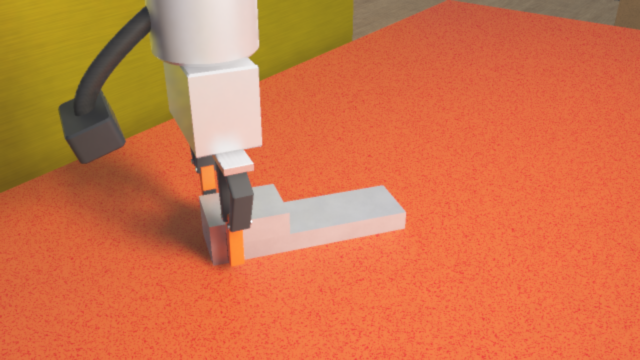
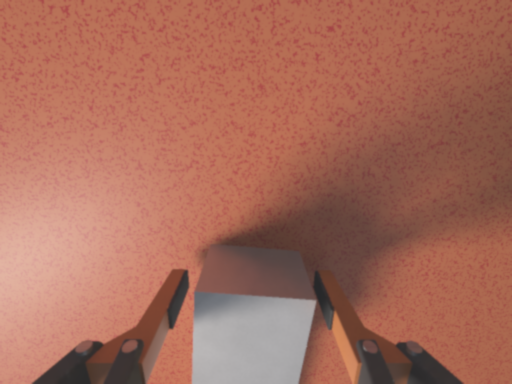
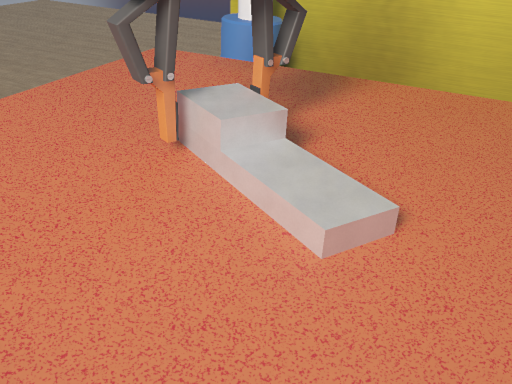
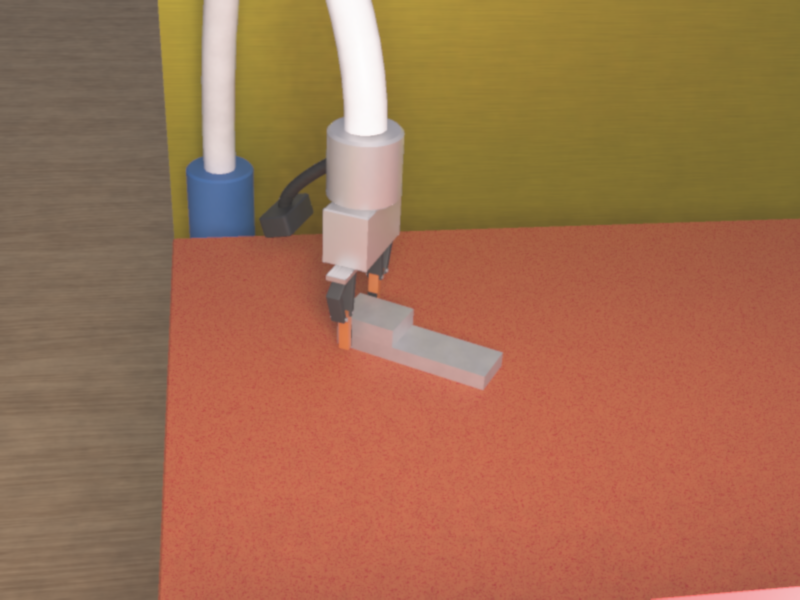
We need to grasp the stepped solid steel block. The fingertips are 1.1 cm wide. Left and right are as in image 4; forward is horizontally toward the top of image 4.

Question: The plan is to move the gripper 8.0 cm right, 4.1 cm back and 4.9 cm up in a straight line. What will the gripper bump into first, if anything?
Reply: Nothing
